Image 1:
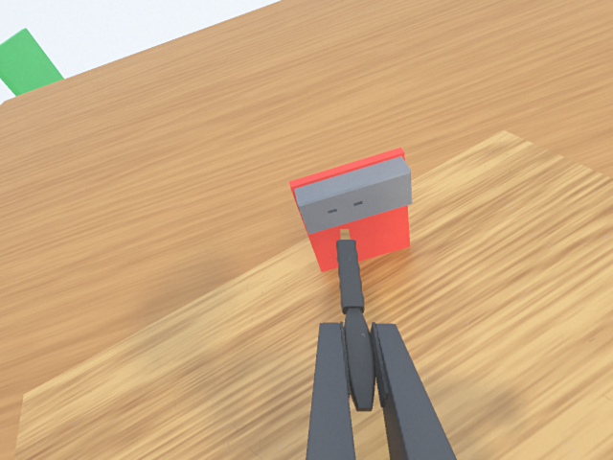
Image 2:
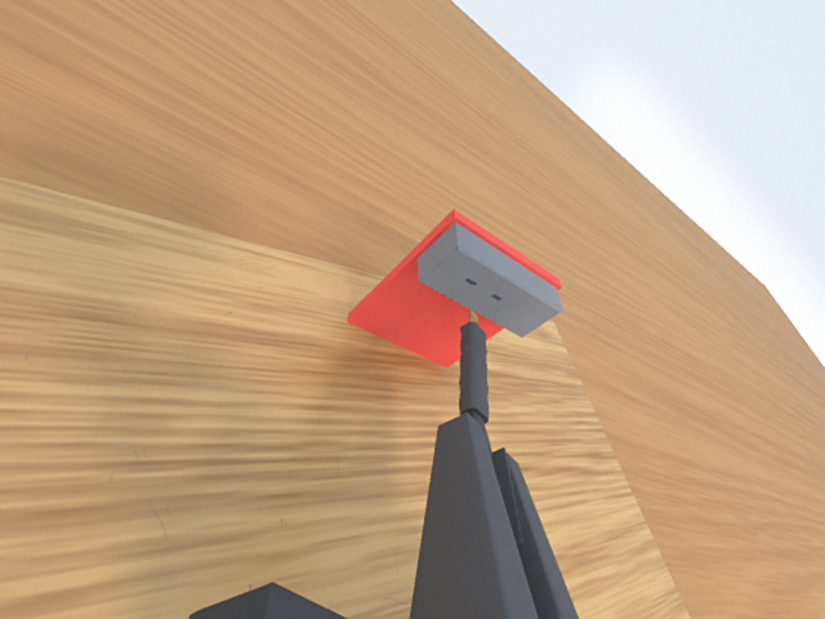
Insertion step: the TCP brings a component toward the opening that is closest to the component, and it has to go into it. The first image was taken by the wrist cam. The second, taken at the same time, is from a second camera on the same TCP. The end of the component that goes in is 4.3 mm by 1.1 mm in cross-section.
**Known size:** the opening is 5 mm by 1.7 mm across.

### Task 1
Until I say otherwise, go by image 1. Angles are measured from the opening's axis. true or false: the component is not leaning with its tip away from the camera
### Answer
false
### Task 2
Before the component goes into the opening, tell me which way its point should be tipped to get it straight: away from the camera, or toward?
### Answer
Toward
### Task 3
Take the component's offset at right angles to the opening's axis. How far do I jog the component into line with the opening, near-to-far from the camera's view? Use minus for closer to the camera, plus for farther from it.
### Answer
-3.3 mm
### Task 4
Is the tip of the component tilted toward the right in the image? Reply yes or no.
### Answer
yes
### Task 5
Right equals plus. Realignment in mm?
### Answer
-2.5 mm
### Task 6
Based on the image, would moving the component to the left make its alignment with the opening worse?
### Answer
No
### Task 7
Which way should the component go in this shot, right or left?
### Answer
It should go left.
